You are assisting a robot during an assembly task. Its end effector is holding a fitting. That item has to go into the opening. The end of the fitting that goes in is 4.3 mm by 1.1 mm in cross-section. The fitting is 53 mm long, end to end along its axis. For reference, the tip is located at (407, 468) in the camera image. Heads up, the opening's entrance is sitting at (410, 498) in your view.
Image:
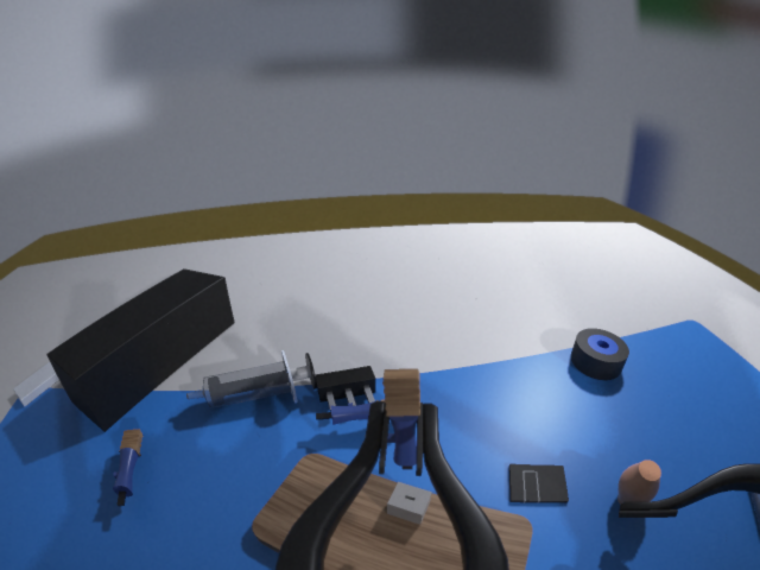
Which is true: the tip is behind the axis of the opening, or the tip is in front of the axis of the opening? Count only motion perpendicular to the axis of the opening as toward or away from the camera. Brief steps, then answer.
Tip at (407, 468), opening at (410, 498)
Gap along the axis ≈ 20.5 mm
Pushed straight in, it lands at (405, 493)
Its miss has a component of 4.6 px away from the viewer
Scale that way ≈ 1.82 px/mm
Offset = 4.6 / 1.82 = 2.5 mm
Answer: behind
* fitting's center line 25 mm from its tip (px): (405, 430)
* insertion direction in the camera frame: [0.00, 0.89, 0.45]
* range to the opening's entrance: 17.2 cm
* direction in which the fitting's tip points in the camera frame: [0.09, 0.89, 0.44]
